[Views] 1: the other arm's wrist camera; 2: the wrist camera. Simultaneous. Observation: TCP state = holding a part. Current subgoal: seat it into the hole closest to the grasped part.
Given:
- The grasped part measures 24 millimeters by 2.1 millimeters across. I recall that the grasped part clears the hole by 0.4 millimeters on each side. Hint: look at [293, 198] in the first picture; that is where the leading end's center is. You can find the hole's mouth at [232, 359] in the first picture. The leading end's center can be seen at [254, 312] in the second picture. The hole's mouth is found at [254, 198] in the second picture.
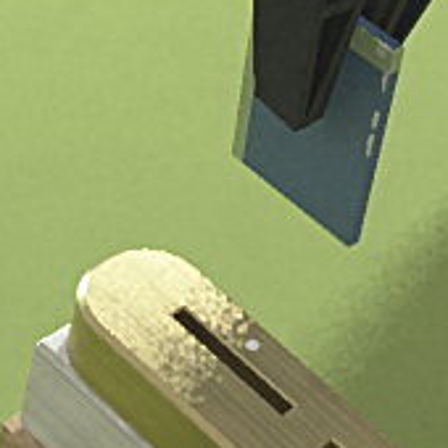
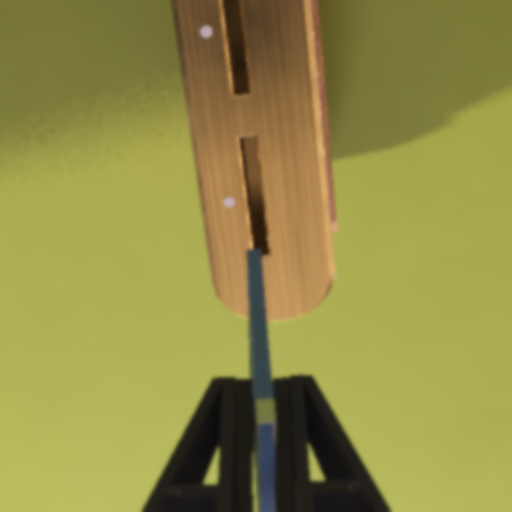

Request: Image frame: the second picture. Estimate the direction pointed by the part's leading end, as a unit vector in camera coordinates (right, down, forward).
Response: [-0.08, -0.49, 0.87]
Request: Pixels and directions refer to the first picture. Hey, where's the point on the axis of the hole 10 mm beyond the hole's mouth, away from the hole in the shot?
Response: [247, 318]
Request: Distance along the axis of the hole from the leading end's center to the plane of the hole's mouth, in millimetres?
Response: 36.0 mm
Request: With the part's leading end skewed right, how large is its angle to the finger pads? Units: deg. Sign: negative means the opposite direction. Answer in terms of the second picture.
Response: -2.4
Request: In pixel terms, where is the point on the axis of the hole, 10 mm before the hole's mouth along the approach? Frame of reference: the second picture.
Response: [254, 226]
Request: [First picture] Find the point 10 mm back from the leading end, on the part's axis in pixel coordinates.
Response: [304, 141]
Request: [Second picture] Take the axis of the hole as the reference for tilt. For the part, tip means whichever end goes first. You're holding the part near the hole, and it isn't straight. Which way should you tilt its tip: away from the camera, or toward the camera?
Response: away
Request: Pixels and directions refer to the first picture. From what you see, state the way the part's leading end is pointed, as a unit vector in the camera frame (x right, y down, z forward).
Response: [-0.13, 0.66, 0.74]
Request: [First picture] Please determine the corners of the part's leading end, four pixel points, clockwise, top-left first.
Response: [231, 155], [242, 150], [358, 243], [347, 248]
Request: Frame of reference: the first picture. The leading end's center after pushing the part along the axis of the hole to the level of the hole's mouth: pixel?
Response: [234, 360]
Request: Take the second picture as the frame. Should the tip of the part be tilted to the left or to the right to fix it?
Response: The tip should be tilted to the right.
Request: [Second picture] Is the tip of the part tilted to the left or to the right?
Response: The tip is tilted to the left.
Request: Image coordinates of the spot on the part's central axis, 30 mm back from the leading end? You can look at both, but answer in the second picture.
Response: [266, 478]
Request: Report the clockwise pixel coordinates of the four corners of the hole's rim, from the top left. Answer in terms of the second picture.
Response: [238, 138], [255, 136], [269, 256], [253, 257]
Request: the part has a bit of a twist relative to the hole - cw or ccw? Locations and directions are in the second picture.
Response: cw
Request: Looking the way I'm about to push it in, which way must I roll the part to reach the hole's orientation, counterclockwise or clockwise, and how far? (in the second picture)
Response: Counterclockwise, 5.2°.
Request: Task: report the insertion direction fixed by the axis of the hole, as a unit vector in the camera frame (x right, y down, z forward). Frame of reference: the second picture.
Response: [-0.04, -0.38, 0.93]
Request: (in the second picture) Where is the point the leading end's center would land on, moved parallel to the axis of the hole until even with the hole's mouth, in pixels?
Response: [254, 197]
